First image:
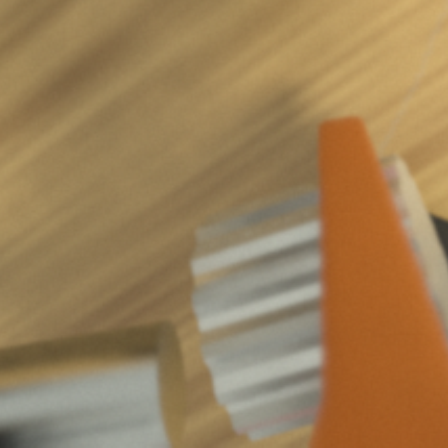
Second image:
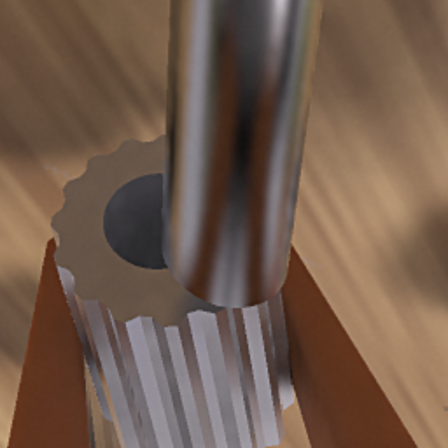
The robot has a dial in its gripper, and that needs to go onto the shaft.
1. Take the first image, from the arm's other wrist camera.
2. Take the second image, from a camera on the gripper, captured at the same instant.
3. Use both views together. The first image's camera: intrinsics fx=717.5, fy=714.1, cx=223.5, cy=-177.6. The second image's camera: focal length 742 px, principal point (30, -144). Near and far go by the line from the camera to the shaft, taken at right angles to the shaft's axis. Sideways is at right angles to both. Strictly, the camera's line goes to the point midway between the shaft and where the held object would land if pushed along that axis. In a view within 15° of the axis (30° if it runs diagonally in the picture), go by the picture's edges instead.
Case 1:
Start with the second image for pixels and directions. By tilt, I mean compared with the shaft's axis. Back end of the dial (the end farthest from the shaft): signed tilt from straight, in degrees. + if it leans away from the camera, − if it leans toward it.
3°

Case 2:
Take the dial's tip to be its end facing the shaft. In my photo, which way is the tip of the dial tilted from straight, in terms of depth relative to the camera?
Toward the camera

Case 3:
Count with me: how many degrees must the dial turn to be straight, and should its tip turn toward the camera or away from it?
3 degrees, away from the camera.

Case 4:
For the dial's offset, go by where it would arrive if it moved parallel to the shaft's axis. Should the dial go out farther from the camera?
No

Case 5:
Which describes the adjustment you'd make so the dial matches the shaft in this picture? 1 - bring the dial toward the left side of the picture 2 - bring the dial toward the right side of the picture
2

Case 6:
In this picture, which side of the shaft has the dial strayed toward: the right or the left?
It has strayed toward the left.

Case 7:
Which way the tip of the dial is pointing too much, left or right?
It points too much to the left.

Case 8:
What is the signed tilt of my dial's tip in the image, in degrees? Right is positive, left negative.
-10°

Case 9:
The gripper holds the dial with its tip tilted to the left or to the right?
The tip is tilted to the left.
